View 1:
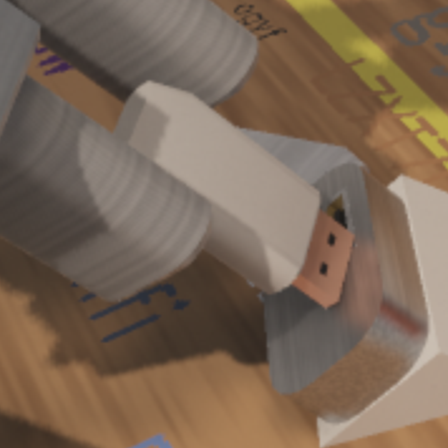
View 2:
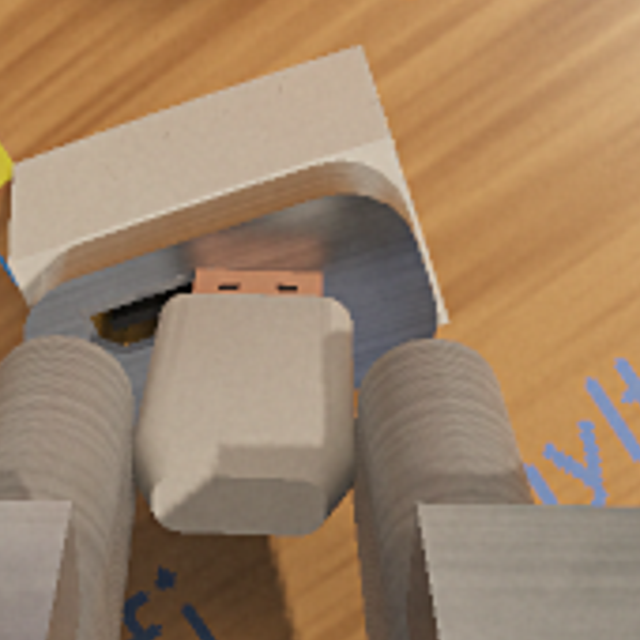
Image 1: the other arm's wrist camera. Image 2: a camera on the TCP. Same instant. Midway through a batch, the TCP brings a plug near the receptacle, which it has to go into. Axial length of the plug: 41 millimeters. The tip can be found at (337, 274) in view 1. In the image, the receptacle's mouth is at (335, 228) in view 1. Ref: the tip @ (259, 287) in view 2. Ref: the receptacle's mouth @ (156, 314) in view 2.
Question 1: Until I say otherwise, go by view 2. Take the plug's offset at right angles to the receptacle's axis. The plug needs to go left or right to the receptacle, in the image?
Left
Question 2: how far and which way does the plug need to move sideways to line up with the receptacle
11.4 mm left
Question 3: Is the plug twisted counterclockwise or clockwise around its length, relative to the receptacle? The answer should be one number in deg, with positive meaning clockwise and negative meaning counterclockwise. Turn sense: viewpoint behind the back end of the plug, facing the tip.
20
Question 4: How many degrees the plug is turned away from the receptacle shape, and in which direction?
20° clockwise
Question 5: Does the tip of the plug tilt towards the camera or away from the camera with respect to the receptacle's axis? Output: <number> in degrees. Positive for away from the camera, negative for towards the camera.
-1
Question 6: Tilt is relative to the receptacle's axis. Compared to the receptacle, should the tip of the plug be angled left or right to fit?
Left.
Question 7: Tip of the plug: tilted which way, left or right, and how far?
3° to the right
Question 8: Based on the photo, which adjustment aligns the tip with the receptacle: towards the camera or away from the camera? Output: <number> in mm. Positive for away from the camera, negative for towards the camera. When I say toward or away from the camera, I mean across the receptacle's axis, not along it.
4.5
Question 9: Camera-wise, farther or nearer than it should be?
Nearer
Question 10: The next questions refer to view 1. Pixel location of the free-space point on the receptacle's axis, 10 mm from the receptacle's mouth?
(290, 195)
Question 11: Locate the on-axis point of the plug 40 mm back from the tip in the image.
(135, 125)
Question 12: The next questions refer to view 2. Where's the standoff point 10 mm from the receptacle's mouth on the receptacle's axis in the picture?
(150, 357)
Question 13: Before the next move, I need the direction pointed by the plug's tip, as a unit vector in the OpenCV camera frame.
[0.06, -0.61, 0.79]
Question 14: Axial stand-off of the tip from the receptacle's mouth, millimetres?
0.5 mm
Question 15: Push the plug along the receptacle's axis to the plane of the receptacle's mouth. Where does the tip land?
(259, 286)
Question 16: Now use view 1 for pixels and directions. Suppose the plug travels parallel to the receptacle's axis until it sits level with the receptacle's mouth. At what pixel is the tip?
(339, 275)
